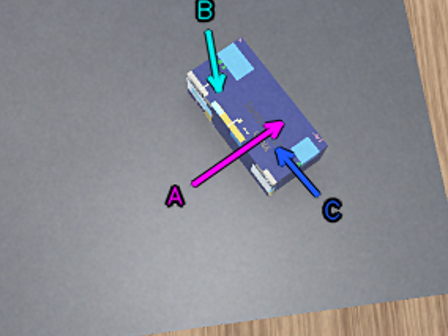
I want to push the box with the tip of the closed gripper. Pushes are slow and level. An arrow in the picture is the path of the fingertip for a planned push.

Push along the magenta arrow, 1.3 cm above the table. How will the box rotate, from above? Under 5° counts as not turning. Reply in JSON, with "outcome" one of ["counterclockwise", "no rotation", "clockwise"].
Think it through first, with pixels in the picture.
The push goes from (194, 184) to (280, 123).
In the picture, it goes mostly right.
The center of mass is at (254, 117).
The push's line passes below the center of mass.
Pushing right, below the center of mass, turns it counterclockwise.
Answer: {"outcome": "counterclockwise"}
